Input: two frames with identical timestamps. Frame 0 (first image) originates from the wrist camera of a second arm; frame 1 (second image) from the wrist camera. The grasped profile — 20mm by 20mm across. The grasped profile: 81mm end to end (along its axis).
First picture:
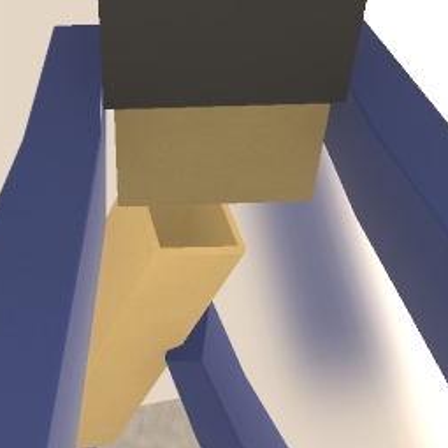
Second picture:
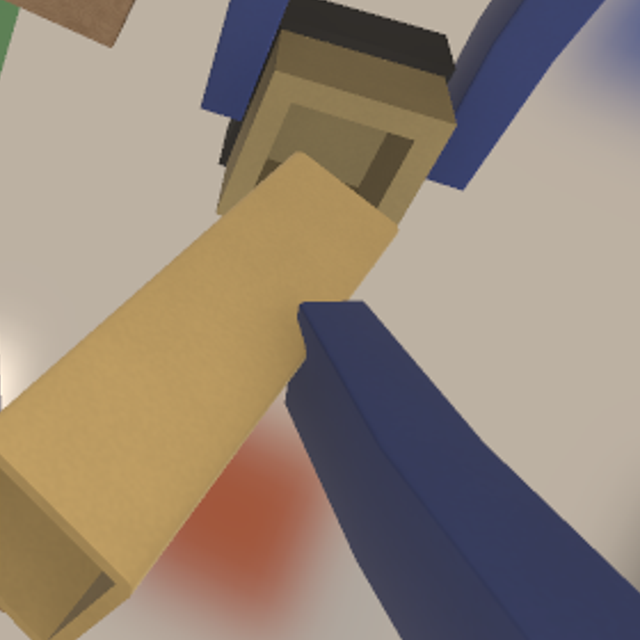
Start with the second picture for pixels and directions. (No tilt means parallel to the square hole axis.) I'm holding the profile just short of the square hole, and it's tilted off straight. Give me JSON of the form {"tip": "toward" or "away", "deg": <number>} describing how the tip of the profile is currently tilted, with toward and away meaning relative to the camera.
{"tip": "away", "deg": 7}
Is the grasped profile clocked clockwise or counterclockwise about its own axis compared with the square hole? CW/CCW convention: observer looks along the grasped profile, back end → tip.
clockwise
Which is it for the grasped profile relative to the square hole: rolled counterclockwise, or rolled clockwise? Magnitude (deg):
clockwise, 13°
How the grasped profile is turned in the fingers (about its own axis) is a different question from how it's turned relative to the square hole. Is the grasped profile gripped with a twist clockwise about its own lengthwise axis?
yes
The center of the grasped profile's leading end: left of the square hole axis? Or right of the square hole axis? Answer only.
left
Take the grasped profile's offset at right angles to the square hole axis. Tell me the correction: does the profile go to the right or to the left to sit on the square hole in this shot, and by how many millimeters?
To the right, 2.2 millimeters
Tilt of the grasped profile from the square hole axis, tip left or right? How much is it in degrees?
right, 19°
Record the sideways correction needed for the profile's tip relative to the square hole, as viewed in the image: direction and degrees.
Left, 19°
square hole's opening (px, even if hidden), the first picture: (202, 132)
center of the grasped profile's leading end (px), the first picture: (186, 208)
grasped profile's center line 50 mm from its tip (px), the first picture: (109, 341)
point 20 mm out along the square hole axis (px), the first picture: (198, 205)
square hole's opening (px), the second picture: (326, 172)
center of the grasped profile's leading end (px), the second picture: (311, 229)
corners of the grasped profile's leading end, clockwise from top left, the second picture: (297, 147), (402, 229), (323, 306), (231, 230)
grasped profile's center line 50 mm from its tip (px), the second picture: (165, 387)
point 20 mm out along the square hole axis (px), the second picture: (325, 230)
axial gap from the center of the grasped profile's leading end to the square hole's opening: 21.0 mm
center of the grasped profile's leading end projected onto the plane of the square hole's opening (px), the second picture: (314, 169)
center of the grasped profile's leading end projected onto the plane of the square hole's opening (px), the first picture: (189, 131)
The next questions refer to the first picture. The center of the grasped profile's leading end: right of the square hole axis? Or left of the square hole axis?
left
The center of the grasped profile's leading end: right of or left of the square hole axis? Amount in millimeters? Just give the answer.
left, 2.3 mm
